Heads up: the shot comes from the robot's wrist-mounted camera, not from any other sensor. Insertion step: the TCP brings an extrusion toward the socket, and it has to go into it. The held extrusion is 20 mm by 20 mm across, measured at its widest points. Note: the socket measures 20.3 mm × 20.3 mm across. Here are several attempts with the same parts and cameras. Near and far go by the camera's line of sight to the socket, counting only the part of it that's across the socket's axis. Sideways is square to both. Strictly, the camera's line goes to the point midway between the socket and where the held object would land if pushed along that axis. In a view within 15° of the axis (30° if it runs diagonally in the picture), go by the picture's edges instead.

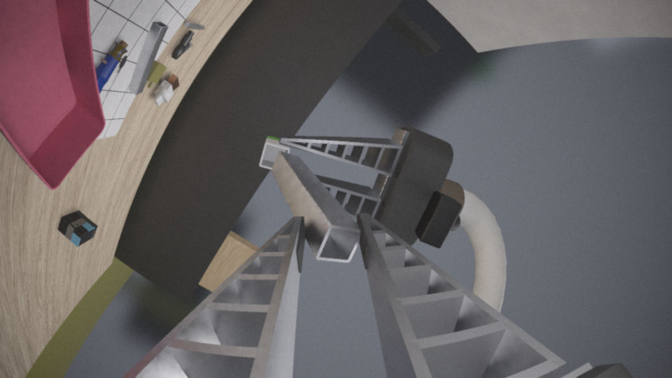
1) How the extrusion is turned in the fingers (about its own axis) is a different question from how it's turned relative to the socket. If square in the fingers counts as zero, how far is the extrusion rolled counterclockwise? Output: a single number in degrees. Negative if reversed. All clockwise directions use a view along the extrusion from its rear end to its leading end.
-26

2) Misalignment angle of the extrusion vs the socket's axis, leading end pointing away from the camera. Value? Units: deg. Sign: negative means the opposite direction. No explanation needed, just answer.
-2

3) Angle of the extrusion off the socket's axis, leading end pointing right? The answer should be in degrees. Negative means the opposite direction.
-11

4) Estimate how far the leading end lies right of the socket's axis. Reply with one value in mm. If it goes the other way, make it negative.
10

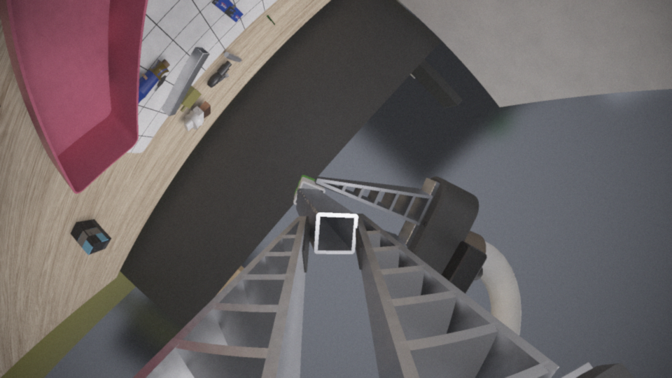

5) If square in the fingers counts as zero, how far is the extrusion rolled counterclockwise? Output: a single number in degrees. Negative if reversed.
-7

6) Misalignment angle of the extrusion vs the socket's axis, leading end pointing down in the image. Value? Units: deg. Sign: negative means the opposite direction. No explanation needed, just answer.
7

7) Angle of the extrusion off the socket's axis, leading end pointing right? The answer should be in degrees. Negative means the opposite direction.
-5

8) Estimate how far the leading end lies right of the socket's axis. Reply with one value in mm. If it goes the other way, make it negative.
-2

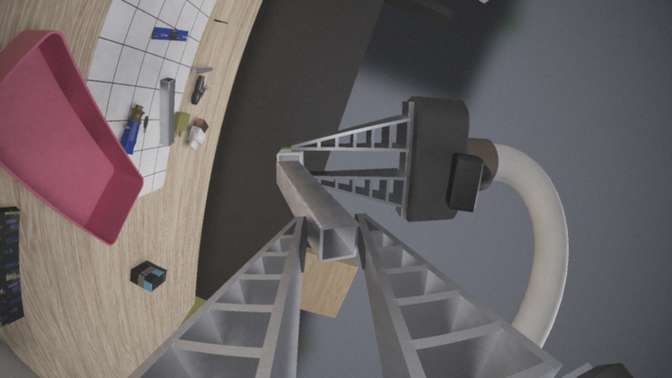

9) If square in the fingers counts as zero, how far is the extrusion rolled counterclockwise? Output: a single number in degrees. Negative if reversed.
-6

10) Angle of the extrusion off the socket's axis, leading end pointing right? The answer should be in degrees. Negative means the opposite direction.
-17

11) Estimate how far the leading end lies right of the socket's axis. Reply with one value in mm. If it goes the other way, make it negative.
1

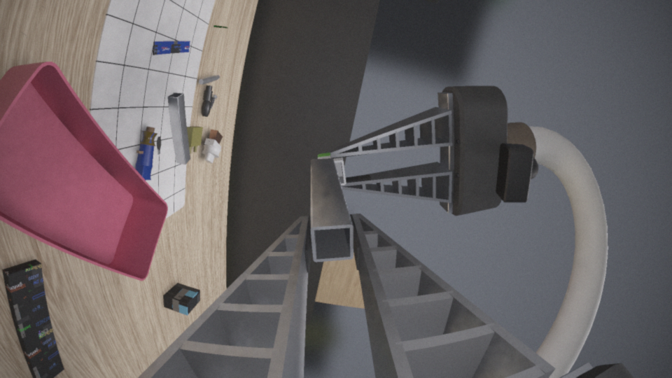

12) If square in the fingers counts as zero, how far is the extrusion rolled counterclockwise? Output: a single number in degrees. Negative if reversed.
0

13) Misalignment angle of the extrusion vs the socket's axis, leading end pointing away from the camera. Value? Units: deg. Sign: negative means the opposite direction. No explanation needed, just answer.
0

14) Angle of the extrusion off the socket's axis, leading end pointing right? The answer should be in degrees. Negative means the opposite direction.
-2

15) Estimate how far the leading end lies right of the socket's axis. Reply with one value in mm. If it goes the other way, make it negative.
-8

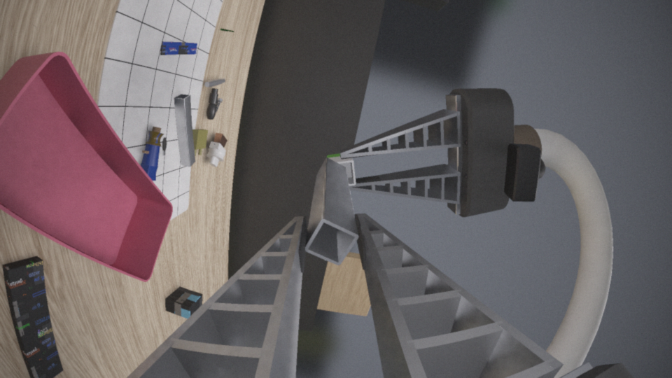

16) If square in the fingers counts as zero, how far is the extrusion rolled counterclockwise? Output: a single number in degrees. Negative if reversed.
-31

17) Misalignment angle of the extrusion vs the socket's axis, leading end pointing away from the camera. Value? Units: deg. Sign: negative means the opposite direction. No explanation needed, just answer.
0

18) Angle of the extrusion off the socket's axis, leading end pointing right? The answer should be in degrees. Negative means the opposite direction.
1

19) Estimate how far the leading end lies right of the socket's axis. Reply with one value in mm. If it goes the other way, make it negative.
-9

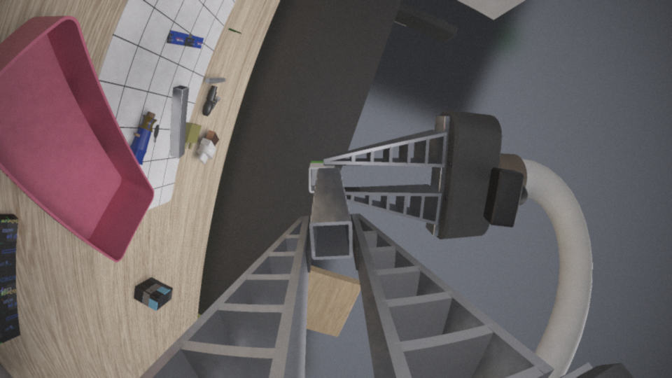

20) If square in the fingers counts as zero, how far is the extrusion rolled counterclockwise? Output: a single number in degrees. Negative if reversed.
0

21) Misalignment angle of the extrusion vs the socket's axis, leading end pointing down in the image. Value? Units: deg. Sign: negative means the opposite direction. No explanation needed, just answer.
-1

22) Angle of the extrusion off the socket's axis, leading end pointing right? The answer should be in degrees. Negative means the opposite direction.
0

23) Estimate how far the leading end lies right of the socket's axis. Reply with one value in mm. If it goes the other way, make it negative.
6

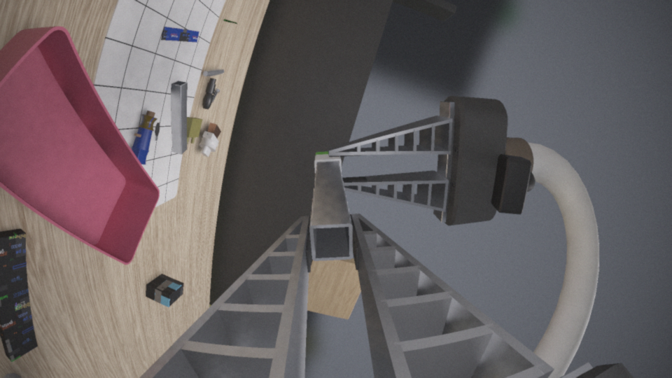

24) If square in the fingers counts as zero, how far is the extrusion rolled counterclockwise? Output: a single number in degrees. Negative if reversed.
0

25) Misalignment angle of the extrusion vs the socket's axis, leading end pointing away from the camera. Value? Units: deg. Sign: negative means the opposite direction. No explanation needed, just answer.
0

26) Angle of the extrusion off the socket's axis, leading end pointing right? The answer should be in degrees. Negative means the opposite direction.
0

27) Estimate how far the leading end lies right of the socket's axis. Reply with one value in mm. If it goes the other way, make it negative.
0

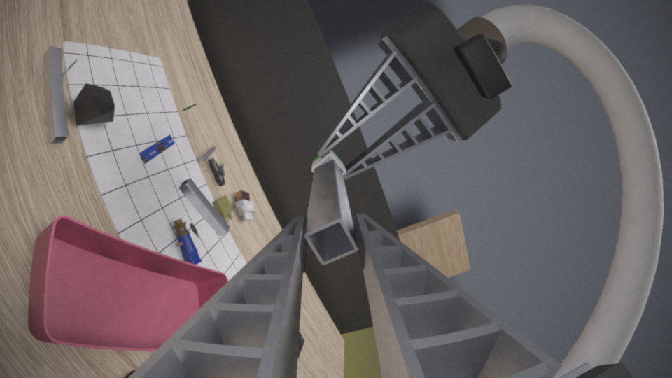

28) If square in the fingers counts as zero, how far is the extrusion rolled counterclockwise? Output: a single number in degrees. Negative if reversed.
24

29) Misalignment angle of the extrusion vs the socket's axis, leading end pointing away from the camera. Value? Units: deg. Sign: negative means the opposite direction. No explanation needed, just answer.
0

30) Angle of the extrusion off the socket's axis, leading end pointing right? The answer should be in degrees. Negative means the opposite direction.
0

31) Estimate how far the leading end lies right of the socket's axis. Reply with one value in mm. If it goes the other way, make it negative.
0
